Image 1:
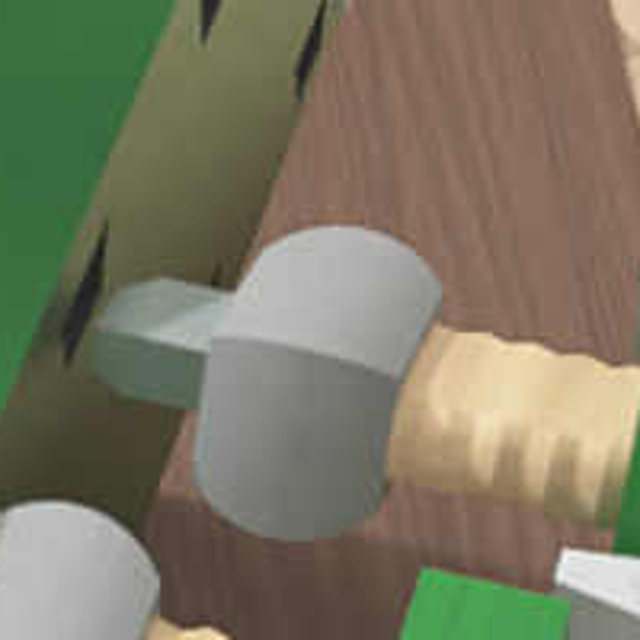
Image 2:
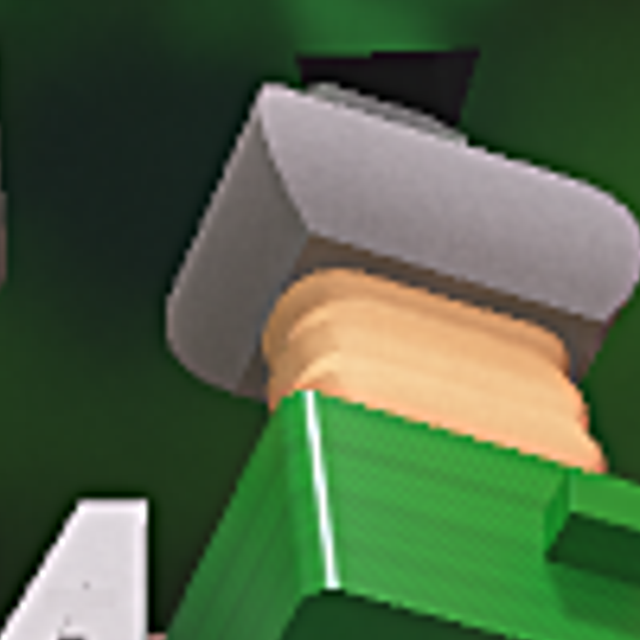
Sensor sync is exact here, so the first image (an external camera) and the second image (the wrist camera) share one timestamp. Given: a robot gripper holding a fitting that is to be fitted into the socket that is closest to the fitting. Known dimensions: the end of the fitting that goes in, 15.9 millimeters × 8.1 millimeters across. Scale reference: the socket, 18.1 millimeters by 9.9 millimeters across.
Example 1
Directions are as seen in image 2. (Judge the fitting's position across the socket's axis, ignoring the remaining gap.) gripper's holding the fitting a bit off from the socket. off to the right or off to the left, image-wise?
to the left
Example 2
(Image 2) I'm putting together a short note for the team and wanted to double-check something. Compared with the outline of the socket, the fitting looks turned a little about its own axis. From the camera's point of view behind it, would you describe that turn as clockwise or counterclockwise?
Clockwise
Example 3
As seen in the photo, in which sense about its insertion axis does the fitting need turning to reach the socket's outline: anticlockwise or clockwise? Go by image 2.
anticlockwise
